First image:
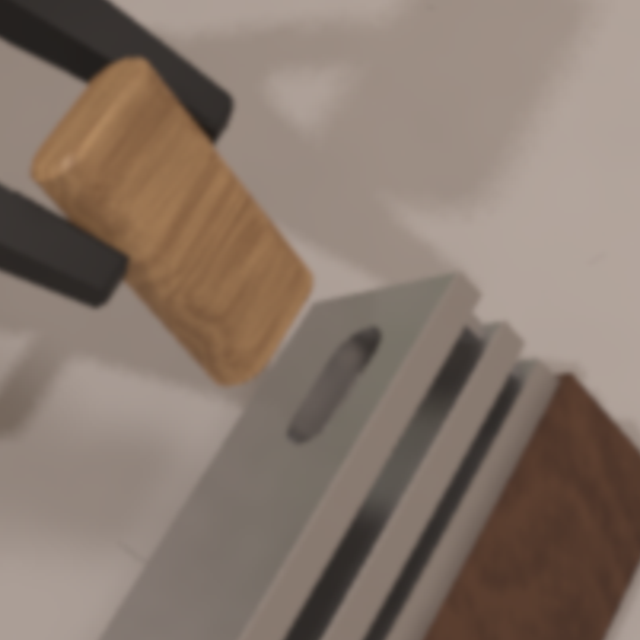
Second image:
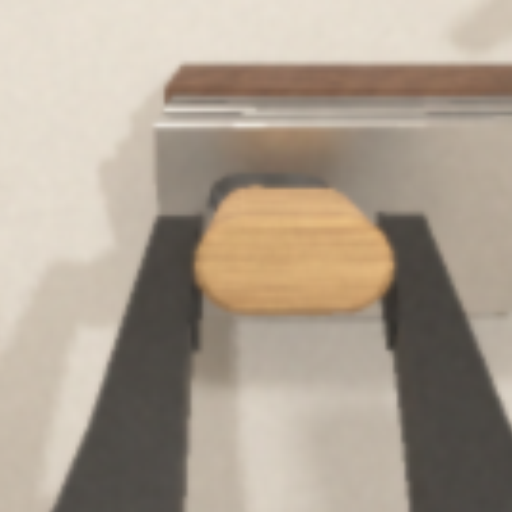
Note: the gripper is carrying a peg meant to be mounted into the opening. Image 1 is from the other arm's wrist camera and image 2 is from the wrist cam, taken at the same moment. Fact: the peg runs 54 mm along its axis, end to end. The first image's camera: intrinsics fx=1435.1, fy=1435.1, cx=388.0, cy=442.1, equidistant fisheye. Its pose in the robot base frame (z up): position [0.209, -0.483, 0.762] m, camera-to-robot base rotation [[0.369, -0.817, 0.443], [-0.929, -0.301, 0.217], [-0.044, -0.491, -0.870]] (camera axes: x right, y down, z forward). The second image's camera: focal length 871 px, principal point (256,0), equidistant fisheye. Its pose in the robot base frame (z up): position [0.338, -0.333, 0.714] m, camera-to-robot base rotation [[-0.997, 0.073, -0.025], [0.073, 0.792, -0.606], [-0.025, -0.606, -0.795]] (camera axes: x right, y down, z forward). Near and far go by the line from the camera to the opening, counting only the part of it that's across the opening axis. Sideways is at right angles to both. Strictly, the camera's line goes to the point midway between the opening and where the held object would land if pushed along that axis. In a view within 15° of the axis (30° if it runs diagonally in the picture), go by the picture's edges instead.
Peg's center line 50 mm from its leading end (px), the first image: (99,131)
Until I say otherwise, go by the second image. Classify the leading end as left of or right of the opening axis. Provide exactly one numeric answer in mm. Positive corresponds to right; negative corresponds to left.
+3.3
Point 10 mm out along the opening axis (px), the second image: (269,220)
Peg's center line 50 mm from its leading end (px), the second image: (293,263)
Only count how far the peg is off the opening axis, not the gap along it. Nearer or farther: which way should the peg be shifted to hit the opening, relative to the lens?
Farther
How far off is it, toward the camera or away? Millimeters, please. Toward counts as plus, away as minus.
+2.9 mm
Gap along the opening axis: 19.2 mm
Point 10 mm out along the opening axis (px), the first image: (299,349)
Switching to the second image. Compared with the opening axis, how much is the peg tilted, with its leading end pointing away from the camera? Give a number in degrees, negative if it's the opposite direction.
+12.4
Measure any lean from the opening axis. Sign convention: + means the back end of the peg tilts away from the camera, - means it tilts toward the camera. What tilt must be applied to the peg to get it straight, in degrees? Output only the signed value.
+12.4
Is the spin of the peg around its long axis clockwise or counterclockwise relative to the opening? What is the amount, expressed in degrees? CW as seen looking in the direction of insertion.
0.0°
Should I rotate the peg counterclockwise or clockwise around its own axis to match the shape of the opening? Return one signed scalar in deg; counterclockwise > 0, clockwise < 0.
0.0
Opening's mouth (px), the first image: (334,384)
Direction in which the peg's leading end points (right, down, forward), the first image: [0.49, 0.60, 0.64]
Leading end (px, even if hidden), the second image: (285,221)
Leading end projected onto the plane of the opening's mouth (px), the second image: (285,193)
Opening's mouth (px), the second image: (270,205)
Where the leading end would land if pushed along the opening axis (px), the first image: (334,397)
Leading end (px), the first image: (265,329)
